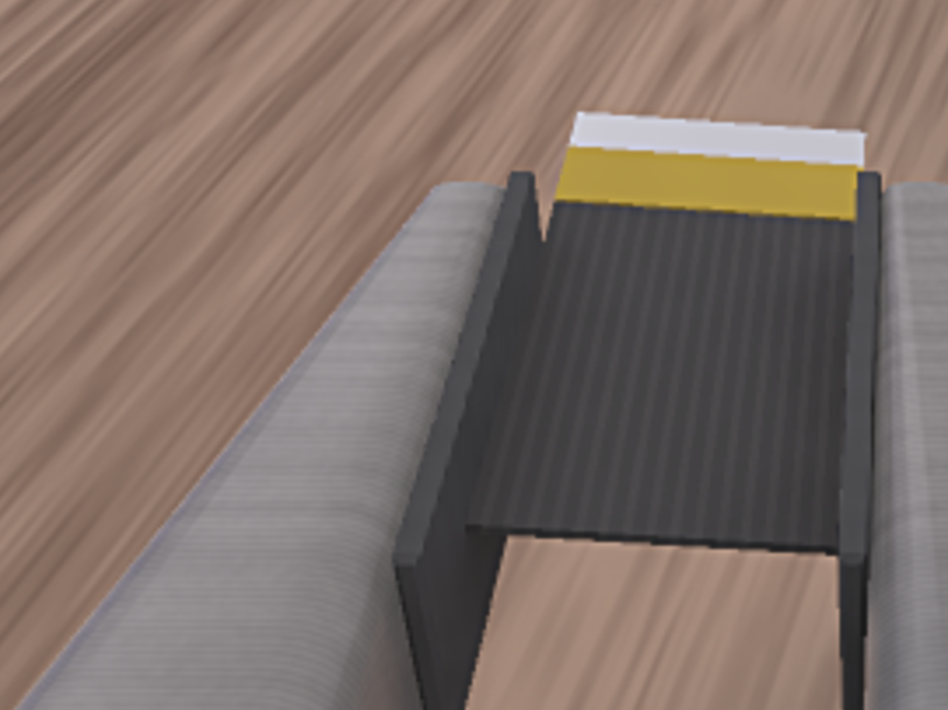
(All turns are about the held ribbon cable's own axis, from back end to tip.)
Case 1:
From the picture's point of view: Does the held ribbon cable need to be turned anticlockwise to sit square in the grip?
Yes
